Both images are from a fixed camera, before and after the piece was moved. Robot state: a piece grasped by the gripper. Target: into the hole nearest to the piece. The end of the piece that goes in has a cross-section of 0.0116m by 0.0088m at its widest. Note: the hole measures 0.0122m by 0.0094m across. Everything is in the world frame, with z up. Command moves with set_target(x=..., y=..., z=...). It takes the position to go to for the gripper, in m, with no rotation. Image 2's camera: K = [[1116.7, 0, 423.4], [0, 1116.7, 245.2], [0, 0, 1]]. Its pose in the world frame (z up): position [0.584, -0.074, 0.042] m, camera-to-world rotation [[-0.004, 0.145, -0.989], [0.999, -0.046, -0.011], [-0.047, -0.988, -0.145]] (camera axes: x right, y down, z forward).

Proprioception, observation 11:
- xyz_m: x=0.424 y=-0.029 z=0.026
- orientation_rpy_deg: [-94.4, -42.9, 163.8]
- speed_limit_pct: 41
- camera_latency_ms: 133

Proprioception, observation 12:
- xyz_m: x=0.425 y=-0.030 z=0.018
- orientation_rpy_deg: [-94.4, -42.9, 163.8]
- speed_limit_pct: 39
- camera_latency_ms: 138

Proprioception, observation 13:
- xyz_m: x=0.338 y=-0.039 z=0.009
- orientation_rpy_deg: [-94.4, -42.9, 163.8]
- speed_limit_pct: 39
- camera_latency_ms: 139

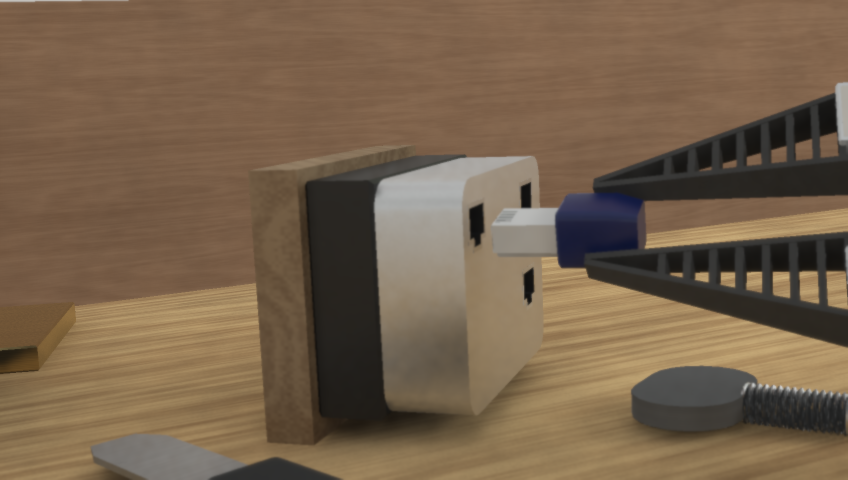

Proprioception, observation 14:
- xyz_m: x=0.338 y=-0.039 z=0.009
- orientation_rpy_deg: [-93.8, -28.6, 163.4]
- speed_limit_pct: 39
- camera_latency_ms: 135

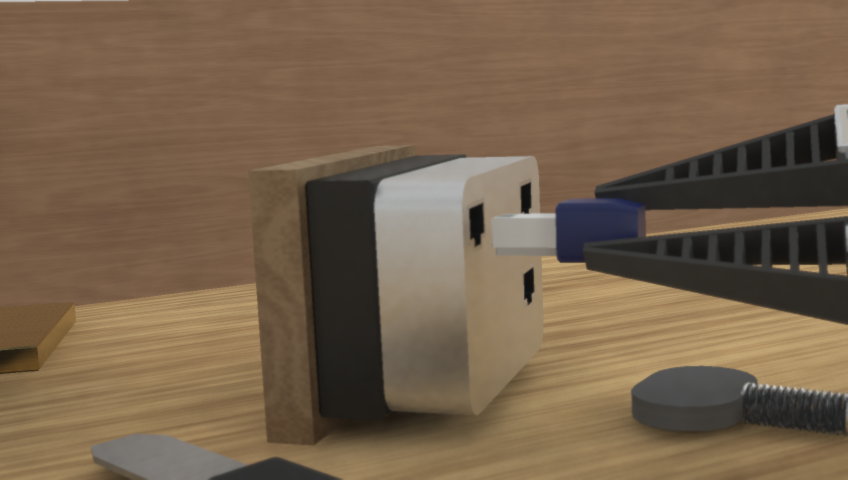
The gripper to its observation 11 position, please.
set_target(x=0.424, y=-0.029, z=0.026)
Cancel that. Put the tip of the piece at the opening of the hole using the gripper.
set_target(x=0.336, y=-0.044, z=0.011)
